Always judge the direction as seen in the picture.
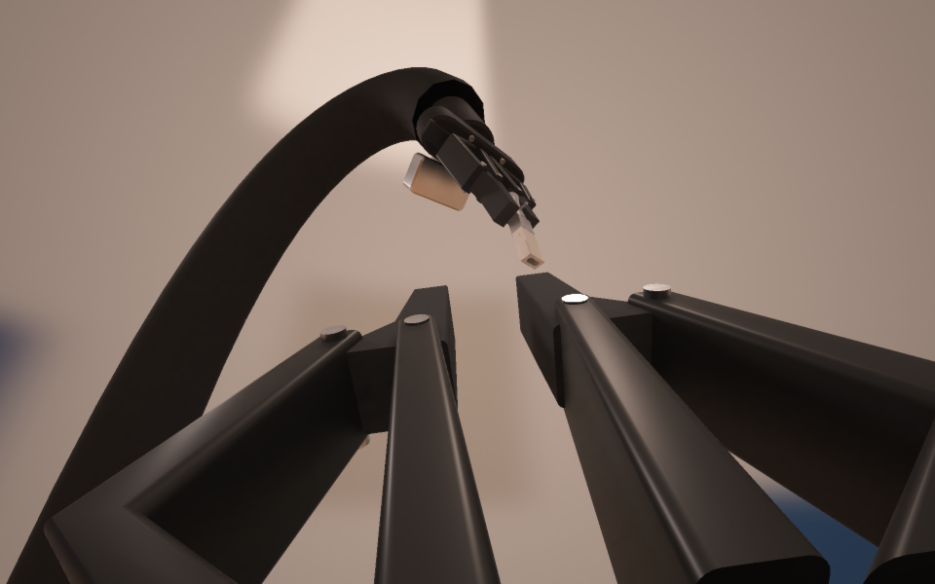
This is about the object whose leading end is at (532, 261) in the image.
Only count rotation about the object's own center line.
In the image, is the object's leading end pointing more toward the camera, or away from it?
toward
